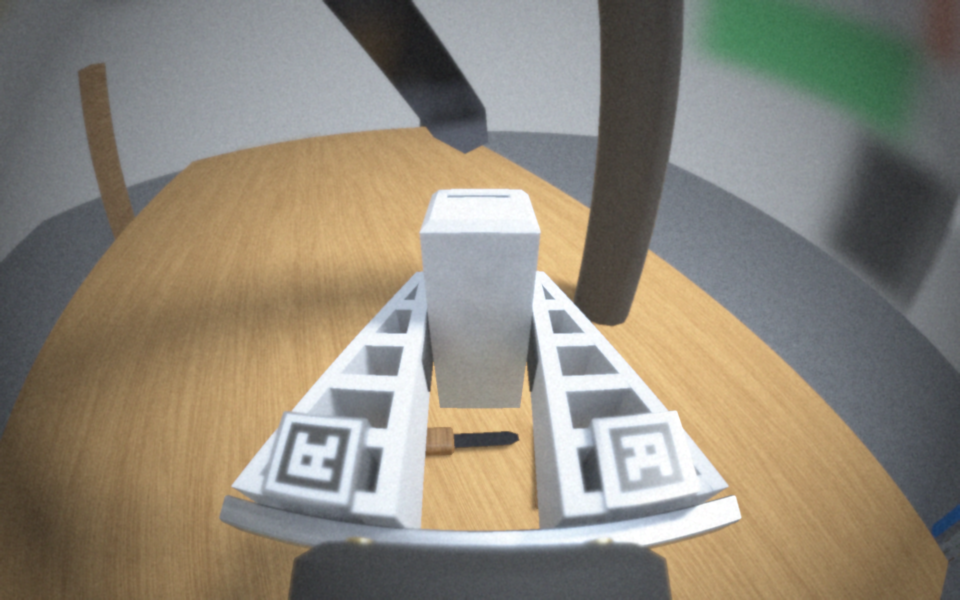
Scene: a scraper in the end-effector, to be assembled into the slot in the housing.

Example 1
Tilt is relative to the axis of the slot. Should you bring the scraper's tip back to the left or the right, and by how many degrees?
The left, 29°
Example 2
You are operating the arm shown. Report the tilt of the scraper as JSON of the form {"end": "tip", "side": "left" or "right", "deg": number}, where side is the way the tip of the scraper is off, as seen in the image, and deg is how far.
{"end": "tip", "side": "right", "deg": 29}
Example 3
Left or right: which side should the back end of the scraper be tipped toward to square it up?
Right
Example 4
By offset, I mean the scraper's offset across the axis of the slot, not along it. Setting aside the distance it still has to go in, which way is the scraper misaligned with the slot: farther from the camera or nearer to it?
Farther
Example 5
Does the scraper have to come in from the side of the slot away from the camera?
Yes
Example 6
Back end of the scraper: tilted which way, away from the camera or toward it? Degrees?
Toward the camera, 19°
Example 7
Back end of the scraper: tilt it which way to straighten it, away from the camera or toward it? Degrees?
Away from the camera, 19°
